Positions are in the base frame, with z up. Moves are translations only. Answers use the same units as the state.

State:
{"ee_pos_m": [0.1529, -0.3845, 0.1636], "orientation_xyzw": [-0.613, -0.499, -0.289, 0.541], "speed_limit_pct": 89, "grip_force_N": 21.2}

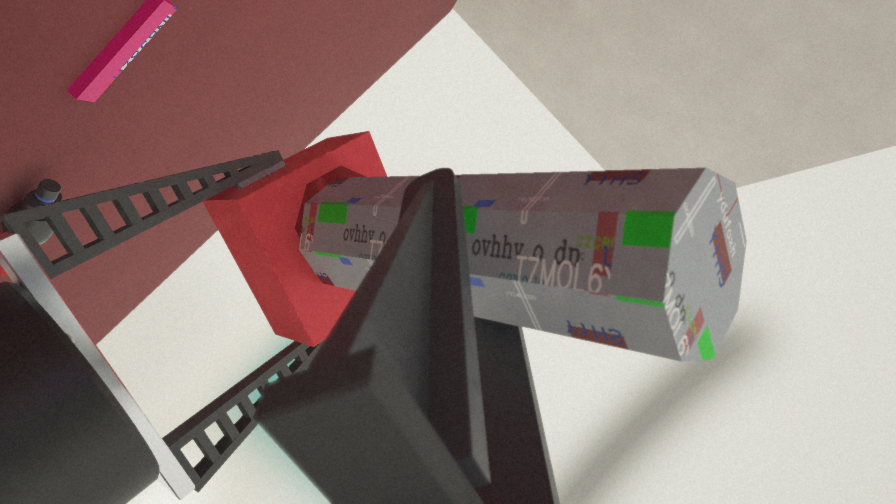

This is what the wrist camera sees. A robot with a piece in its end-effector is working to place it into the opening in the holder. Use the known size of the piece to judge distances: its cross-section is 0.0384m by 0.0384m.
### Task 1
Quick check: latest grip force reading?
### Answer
21.2 N
